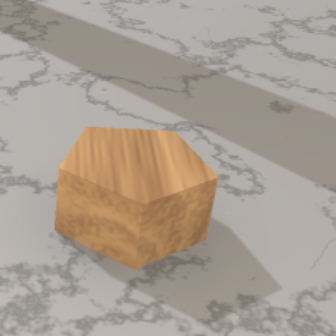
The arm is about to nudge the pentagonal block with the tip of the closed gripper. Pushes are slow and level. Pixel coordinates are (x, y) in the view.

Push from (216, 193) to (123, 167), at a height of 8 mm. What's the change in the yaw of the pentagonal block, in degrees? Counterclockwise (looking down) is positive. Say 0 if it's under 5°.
33
